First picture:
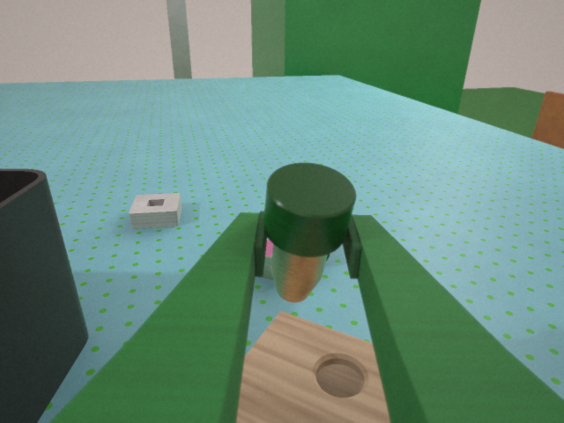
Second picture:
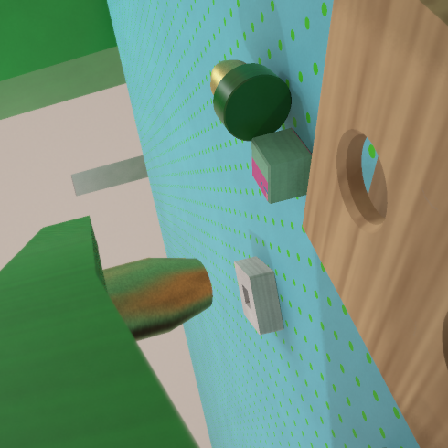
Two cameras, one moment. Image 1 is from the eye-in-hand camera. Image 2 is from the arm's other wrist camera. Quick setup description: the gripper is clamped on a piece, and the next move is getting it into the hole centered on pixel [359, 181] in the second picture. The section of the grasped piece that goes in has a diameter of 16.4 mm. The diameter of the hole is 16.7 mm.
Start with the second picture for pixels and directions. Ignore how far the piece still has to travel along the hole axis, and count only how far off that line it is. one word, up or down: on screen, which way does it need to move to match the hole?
up

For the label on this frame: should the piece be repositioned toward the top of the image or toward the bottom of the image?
Top

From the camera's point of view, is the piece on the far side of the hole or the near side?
The far side

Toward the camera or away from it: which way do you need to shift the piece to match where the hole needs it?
Toward

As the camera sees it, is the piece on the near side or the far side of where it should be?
the far side

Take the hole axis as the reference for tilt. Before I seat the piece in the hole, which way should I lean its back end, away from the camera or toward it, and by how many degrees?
Away from the camera, by 15 degrees.

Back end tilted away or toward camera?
toward

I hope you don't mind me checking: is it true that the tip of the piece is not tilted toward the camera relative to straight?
Yes
